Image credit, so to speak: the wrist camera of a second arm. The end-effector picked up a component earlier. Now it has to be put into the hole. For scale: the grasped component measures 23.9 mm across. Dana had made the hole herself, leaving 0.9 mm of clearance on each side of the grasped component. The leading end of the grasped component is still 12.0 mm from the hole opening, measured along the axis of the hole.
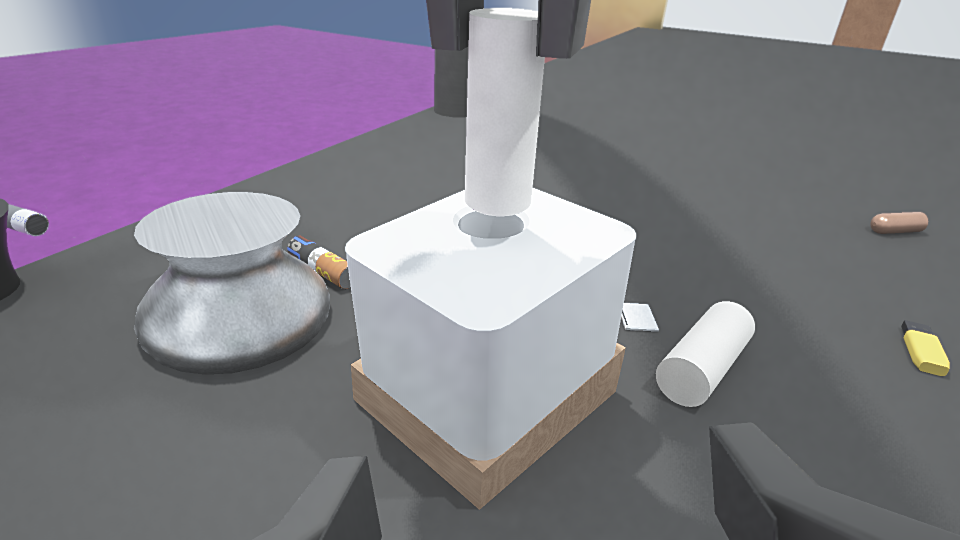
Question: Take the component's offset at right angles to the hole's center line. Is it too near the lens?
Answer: Yes
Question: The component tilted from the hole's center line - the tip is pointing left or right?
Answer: Left
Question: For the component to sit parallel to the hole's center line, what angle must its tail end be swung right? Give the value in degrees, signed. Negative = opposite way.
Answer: -2
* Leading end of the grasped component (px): x=497, y=202
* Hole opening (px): x=491, y=219
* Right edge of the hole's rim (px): x=524, y=220
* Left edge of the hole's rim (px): x=458, y=219
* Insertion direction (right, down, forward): [-0.01, 0.84, 0.54]
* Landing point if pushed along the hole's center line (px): x=496, y=232
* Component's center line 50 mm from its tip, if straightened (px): x=501, y=57
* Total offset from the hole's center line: 0.0100 m
